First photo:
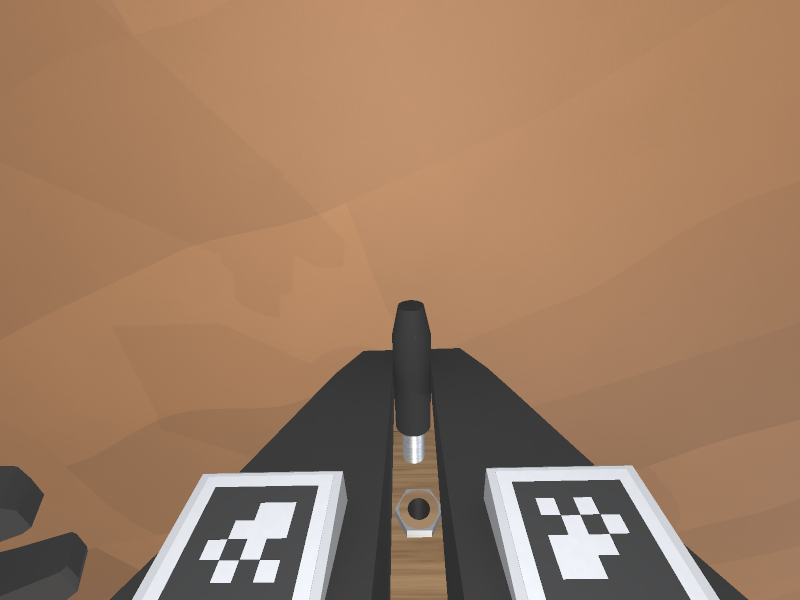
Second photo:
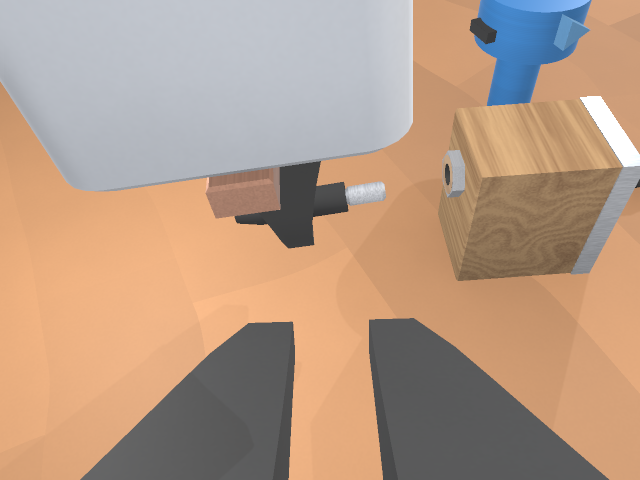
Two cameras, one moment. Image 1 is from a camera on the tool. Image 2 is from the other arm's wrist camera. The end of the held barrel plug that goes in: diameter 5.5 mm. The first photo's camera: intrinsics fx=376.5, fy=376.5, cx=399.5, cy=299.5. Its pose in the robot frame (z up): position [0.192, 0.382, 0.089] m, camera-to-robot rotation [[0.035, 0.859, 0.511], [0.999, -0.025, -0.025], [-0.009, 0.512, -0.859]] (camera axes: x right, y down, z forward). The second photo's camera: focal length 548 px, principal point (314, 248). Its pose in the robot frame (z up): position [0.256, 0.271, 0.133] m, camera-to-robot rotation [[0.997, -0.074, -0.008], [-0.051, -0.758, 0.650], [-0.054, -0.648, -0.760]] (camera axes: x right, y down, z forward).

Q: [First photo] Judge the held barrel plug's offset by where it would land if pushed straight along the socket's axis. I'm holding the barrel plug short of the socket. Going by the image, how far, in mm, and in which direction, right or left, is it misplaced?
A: 1 mm, left
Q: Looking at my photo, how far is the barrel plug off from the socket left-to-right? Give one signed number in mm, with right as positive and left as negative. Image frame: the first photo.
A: -1 mm
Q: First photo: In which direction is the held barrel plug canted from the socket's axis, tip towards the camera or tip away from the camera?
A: towards
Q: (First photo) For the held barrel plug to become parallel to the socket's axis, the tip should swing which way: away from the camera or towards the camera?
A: away
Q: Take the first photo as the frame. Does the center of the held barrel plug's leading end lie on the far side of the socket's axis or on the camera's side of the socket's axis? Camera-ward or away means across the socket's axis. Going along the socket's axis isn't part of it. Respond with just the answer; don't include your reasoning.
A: far side
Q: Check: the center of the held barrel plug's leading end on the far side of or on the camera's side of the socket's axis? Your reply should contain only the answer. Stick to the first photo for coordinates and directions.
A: far side
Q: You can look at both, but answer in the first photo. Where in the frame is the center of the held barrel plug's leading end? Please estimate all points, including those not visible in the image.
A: (413, 457)
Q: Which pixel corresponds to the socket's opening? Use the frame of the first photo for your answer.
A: (418, 508)
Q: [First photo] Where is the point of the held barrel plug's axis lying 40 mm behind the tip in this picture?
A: (411, 317)
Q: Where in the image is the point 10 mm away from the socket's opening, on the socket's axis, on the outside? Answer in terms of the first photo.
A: (418, 486)
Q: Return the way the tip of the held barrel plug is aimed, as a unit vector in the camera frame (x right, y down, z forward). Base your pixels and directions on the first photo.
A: [0.03, 0.91, 0.41]
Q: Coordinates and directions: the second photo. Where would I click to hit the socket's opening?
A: (447, 174)
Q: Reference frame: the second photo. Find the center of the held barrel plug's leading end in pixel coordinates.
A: (385, 190)
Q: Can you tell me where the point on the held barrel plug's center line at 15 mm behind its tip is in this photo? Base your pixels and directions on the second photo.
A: (332, 198)
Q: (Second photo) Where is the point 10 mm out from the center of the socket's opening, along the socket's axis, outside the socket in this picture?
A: (411, 177)
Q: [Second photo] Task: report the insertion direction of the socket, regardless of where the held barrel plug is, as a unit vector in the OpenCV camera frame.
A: [1.00, -0.07, -0.01]
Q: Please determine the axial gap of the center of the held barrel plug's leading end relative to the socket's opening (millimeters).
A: 17 mm
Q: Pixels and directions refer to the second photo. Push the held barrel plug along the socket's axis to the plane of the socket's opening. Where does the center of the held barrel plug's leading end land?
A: (446, 185)
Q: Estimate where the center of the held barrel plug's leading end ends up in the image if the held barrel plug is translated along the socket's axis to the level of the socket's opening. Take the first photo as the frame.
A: (414, 497)
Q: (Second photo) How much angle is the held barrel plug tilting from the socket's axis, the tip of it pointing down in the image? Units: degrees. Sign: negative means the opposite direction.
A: -5
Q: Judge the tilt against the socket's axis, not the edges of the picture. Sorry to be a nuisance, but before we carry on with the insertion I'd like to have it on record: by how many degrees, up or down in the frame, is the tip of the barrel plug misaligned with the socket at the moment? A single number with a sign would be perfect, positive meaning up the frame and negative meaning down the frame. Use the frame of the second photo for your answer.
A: +5°
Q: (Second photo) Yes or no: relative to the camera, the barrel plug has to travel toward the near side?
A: Yes
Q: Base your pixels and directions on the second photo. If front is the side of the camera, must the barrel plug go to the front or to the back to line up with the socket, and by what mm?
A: To the front, 2 mm.
